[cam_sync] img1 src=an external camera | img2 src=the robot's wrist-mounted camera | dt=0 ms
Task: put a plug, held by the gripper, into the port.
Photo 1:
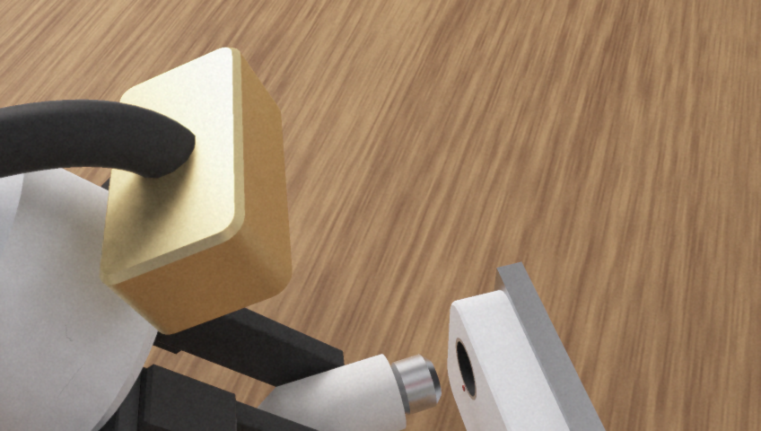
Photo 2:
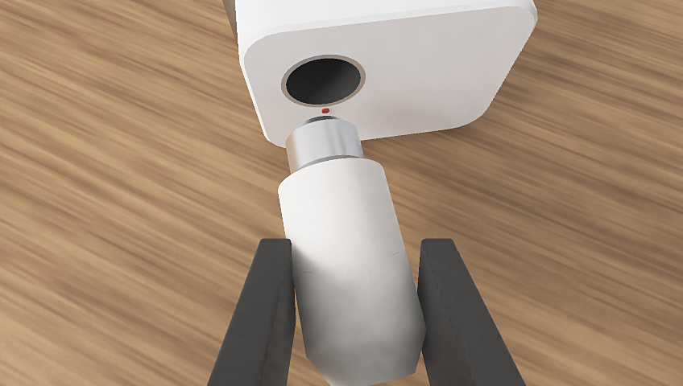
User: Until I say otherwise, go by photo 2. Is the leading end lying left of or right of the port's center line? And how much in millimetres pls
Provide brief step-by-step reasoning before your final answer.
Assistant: Leading end at x=319, y=129, port at x=323, y=83
Gap along the axis ≈ 9.6 mm
Pushed straight in, it lands at x=314, y=96
Its miss has a component of 10.6 px left
Scale that way ≈ 4.17 px/mm
Offset = 10.6 / 4.17 = 2.5 mm
So: Left, 2.5 mm
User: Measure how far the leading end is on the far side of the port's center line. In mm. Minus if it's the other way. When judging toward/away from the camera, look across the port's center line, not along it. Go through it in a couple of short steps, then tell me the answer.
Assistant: Photo 2: leading end at x=319, y=129, port at x=323, y=83
Photo 1: leading end at x=434, y=378, port at x=465, y=368
Let g be the gap along the axis, d the offset away from photo 2's camera, and s the offset to the right in photo 2
s ≈ -2.5 mm
In photo 2 it looks 10.5 mm out along the axis: 0.81 g + 0.58 d + 0.01 s = 10.5
In photo 1 it looks 0.4 mm across the axis (down is positive): 0.54 d + 0.84 s = 0.4
Solving: g = 9.7 mm, d = 4.6 mm
So: +4.6
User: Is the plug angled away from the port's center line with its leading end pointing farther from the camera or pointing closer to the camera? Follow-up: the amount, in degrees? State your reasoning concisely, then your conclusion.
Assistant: If it were straight, the plug would be seen about 60° from end-on
It's seen about 61° from end-on
Its back end leans 61 - 60 = 1° farther from the camera, so its leading end points closer to the camera
So: Closer, 1 degree
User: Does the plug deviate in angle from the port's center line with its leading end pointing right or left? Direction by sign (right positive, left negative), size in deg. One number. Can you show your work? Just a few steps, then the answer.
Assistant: Leading end at x=319, y=129
50 mm back along its center line: x=368, y=349
If it were straight, that would be at x=352, y=352
The difference has a component of 16.0 px right
At about 5.12 px/mm, that's 16.0 / 5.12 = 3.1 mm
Its back end leans asin(3.1 / 50) = 4° that way, so its leading end points left
So: -4
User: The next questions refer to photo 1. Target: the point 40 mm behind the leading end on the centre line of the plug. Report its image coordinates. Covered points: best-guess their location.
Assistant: x=313, y=416
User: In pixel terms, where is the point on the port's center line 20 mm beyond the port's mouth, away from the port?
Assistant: x=404, y=384
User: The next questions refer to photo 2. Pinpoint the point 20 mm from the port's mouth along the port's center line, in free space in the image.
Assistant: x=335, y=159
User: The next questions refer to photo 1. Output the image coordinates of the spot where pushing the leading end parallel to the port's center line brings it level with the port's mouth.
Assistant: x=462, y=370
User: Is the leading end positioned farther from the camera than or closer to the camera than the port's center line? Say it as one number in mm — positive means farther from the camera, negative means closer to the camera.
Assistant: +5.3
